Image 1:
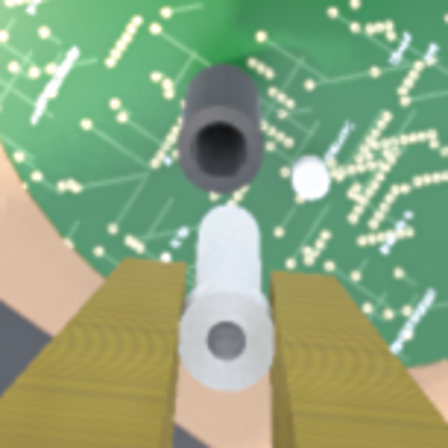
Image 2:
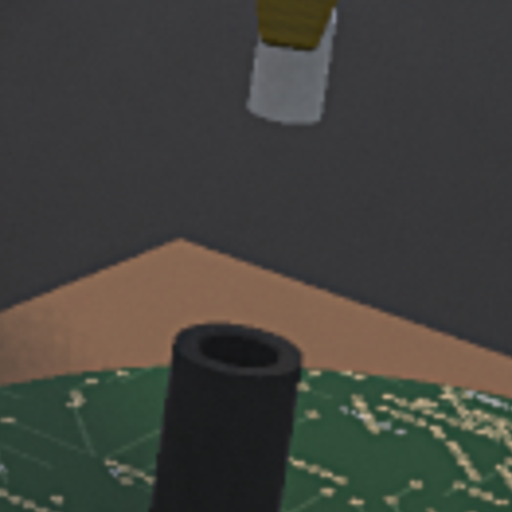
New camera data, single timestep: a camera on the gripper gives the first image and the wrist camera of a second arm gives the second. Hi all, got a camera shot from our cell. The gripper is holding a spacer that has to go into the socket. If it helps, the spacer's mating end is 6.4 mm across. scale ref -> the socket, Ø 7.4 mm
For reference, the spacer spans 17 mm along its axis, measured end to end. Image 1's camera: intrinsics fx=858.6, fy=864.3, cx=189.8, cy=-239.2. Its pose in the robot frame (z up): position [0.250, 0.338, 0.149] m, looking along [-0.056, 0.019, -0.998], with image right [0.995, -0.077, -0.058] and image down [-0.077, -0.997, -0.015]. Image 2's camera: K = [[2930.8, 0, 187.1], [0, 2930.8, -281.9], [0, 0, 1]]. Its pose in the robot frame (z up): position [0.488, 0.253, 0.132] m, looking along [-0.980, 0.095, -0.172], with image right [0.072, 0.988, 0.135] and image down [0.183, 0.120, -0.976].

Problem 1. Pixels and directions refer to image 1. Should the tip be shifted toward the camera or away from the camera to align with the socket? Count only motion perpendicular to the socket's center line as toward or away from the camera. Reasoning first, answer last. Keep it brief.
Image 1: tip at (229, 235), socket at (220, 150)
Image 2: tip at (284, 111), socket at (238, 348)
Let g be the gap along the axis, d the offset away from image 1's camera, and s the offset to the right in image 1
s ≈ 1.5 mm
In image 1 it looks 8.2 mm out along the axis: 0.4 g + 0.92 d - 0.01 s = 8.2
In image 2 it looks 20.6 mm out along the axis: 0.93 g - 0.01 d - 0.37 s = 20.6
Solving: g = 22.7 mm, d = -1.0 mm
=> Away
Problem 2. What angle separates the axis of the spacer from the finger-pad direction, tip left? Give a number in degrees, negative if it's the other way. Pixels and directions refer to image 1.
0
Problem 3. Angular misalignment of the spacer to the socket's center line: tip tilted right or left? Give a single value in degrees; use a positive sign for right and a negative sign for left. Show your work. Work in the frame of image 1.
Tip at (229, 235)
10 mm back along its center line: (227, 291)
If it were straight, that would be at (227, 291)
The difference has a component of 0.0 px right
At about 10.49 px/mm, that's 0.0 / 10.49 = 0.0 mm
Its rear end leans asin(0.0 / 10) = 0° that way
=> 0
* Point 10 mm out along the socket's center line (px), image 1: (218, 186)
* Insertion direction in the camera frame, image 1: [0.06, 0.01, 1.00]
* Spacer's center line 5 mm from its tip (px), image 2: (292, 56)
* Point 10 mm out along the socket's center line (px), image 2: (254, 242)
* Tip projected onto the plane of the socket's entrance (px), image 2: (248, 356)
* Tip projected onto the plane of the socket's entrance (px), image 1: (231, 144)
